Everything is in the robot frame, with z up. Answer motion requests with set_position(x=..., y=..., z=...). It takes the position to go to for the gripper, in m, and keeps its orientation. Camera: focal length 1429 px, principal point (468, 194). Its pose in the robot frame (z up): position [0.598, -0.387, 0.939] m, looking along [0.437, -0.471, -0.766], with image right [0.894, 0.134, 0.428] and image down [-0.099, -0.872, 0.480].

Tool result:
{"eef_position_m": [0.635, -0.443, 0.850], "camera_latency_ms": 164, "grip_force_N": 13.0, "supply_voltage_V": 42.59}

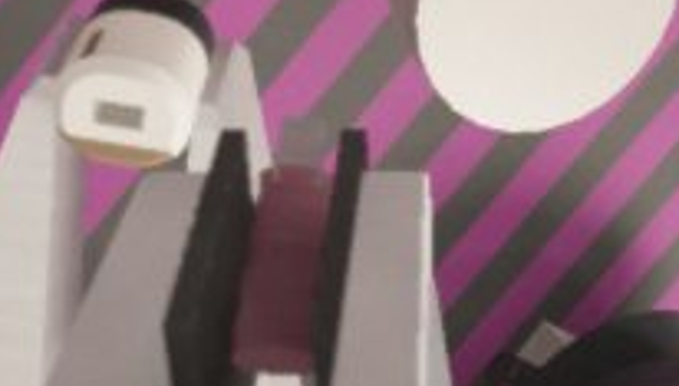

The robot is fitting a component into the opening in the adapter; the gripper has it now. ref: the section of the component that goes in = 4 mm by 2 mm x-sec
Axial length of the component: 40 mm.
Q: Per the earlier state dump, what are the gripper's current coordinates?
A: [0.635, -0.443, 0.850]
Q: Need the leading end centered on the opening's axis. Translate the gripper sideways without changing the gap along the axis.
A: set_position(x=0.620, y=-0.444, z=0.843)
